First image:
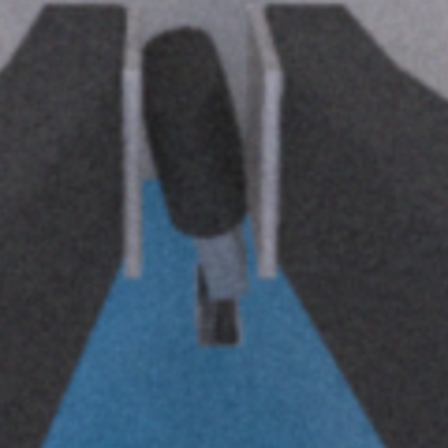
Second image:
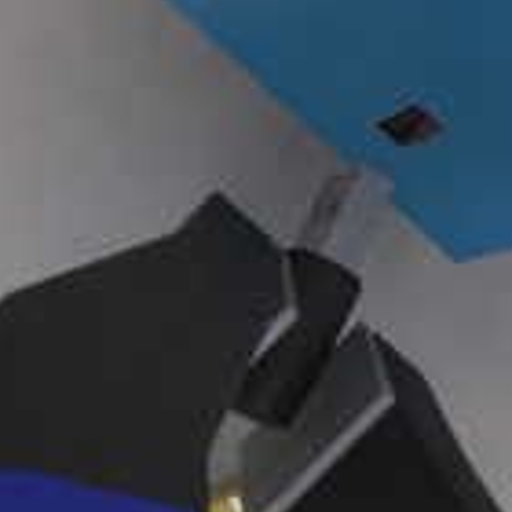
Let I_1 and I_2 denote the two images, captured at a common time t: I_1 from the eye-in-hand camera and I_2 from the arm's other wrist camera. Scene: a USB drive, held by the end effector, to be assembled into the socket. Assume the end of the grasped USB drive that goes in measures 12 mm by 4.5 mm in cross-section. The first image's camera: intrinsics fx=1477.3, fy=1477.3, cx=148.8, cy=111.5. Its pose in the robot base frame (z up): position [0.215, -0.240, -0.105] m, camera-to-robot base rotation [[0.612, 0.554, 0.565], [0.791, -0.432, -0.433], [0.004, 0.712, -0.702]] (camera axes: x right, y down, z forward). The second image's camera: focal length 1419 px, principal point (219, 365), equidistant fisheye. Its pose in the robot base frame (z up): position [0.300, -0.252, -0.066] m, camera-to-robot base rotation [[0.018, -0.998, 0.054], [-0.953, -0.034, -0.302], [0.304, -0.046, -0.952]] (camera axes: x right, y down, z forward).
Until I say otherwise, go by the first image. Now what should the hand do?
Swing the USB drive's rear end 13° to the right and 3° toward the viewer, pivoting on its tip. Move the USB drive 1.0 mm to the left and 0.6 mm away from the viewer. Then guide it straight in.
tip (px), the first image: (228, 261)
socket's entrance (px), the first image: (217, 304)
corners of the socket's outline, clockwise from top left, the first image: (197, 266), (234, 266), (238, 344), (200, 344)
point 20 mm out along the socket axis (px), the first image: (223, 198)
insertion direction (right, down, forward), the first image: [0.00, 0.70, 0.71]
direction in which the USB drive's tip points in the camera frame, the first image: [0.21, 0.74, 0.64]
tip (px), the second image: (362, 177)
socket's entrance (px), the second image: (409, 127)
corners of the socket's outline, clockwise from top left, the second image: (375, 124), (417, 102), (446, 130), (402, 149)
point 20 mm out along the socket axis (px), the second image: (313, 251)
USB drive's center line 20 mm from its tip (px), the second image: (287, 329)
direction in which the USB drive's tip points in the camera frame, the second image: [0.45, -0.89, 0.11]
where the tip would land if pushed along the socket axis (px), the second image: (406, 120)
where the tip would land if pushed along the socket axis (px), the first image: (225, 309)
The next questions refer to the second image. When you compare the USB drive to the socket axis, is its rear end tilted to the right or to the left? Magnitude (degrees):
11° right
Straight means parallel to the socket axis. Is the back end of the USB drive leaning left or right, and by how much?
Right, 11°
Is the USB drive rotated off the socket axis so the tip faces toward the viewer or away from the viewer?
toward
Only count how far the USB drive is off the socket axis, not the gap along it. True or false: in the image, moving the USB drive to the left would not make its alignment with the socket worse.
False
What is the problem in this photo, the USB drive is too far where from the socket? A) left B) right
A
